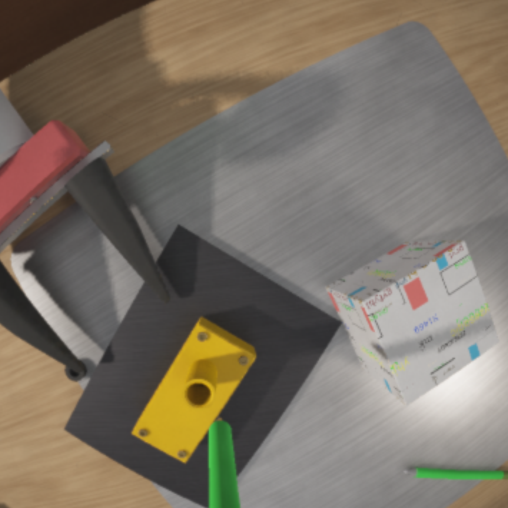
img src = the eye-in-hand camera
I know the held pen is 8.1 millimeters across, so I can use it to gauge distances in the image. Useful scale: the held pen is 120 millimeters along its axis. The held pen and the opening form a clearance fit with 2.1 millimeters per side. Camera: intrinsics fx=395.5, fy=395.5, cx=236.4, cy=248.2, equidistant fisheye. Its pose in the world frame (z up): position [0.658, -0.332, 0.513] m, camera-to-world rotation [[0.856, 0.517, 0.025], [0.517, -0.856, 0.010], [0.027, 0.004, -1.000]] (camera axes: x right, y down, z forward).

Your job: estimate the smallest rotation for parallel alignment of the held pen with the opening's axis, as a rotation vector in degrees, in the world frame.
[1, -2, 0]
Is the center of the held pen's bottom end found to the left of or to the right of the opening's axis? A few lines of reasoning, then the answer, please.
Leading end at (219, 418), opening at (198, 394)
Gap along the axis ≈ 36.9 mm
Pushed straight in, it lands at (220, 386)
Its miss has a component of 20.6 px to the right
Scale that way ≈ 2.05 px/mm
Offset = 20.6 / 2.05 = 10.0 mm
Answer: right
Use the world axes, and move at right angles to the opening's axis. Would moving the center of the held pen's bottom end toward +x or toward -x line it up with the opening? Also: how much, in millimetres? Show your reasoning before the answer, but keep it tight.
Move to the right ≈ -10.0 mm, along [0.91, 0.41, 0.00]
Move away from the viewer ≈ 5.6 mm, along [0.41, -0.91, 0.00]
x: -10.0 × 0.91 + 5.6 × 0.41 = -6.8 mm
Answer: -x, 6.8 mm
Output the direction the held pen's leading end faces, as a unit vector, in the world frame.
[-0.04, -0.01, -1.00]
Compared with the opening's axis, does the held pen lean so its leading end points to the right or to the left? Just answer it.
left
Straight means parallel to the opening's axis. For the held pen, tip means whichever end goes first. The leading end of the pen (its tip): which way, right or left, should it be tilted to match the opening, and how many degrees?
Right, 2°
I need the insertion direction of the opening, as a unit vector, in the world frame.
[0.00, 0.00, -1.00]
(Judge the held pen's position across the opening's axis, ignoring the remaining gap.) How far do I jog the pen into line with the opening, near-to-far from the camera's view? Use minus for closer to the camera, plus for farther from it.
+5.6 mm
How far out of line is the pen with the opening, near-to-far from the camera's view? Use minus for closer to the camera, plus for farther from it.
-5.6 mm
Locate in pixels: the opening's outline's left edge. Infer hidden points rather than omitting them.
(186, 393)
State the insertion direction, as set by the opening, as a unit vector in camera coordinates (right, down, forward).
[-0.03, 0.00, 1.00]
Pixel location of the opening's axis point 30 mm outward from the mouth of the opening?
(194, 420)
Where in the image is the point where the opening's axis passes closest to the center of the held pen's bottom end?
(192, 427)
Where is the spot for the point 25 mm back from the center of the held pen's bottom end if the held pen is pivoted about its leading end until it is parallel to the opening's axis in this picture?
(218, 447)
